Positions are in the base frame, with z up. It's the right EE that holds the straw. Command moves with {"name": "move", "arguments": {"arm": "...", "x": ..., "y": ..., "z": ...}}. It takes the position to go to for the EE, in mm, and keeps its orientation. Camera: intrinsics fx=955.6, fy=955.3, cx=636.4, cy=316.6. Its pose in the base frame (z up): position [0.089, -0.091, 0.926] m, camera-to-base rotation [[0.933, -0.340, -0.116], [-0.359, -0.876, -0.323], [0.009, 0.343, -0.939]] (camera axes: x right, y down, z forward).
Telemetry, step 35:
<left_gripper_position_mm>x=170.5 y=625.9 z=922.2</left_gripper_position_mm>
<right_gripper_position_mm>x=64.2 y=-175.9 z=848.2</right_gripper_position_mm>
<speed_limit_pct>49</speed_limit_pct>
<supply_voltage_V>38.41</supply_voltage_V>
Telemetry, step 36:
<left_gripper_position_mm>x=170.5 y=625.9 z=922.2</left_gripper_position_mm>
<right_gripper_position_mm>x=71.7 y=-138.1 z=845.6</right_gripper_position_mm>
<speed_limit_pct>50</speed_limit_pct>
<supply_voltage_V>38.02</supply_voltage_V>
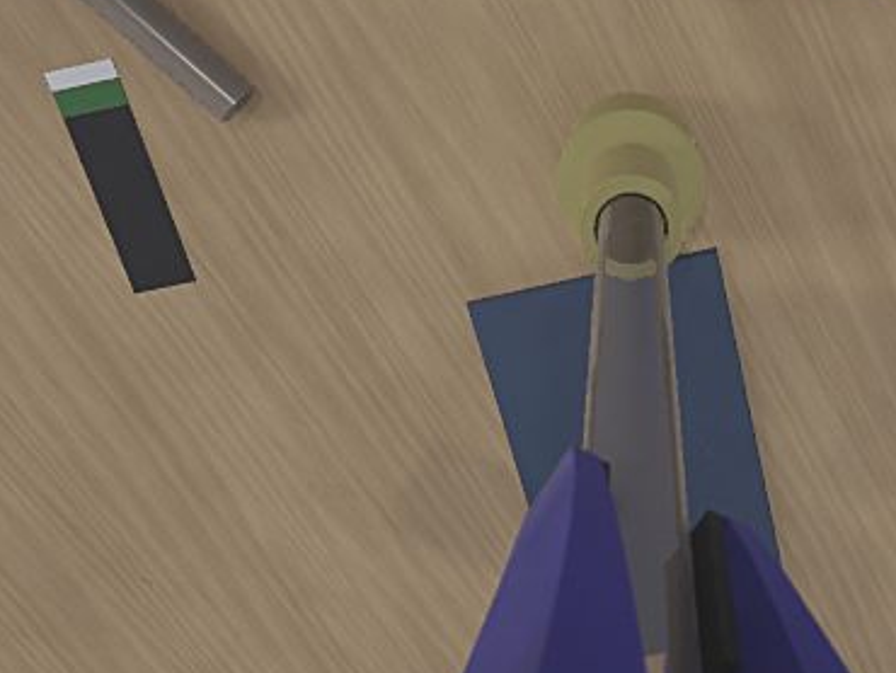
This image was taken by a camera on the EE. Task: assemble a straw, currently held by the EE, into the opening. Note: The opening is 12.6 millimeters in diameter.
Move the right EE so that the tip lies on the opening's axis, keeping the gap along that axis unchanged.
{"name": "move", "arguments": {"arm": "right", "x": 71.4, "y": -138.8, "z": 845.6}}

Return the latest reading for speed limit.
50%
